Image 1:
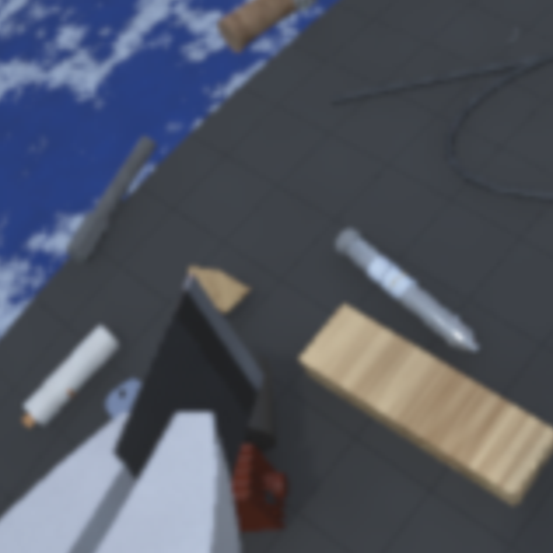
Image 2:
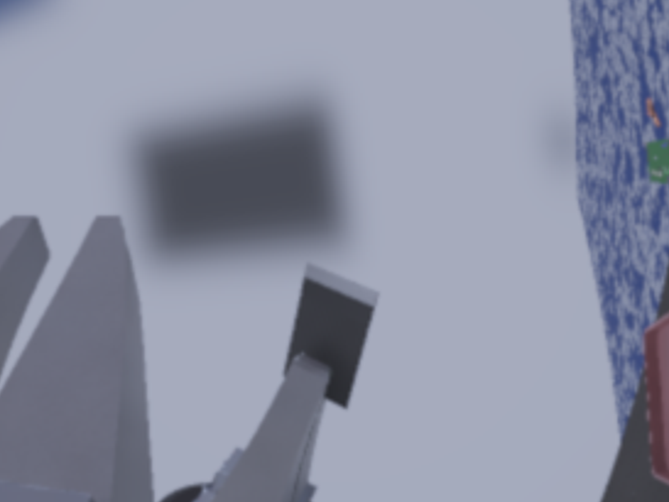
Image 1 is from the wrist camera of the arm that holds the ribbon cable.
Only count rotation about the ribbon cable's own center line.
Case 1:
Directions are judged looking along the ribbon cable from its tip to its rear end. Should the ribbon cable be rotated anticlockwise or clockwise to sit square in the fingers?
Anticlockwise
